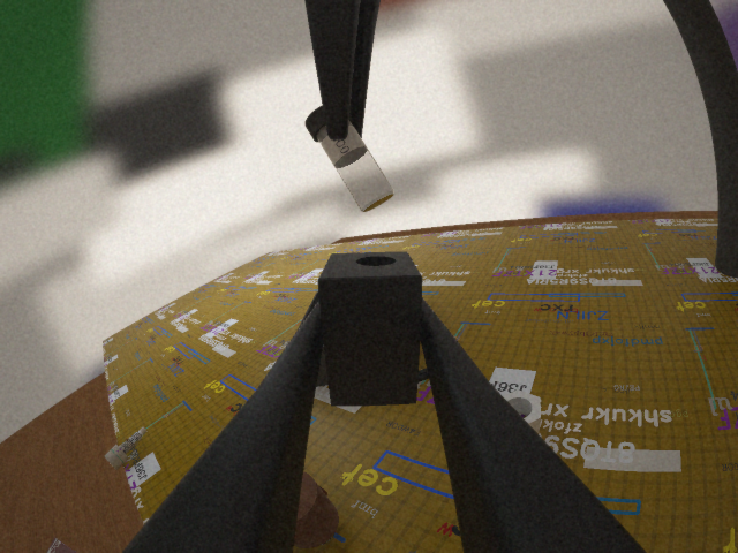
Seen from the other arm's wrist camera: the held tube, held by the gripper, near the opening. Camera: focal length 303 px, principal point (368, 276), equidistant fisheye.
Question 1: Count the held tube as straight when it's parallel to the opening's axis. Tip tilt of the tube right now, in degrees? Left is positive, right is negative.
-29°

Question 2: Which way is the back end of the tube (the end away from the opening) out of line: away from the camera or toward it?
Away from the camera

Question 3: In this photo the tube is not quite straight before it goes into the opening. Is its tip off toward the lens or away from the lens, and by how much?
Toward the lens, 12°

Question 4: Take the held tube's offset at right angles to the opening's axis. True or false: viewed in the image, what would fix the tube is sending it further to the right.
False
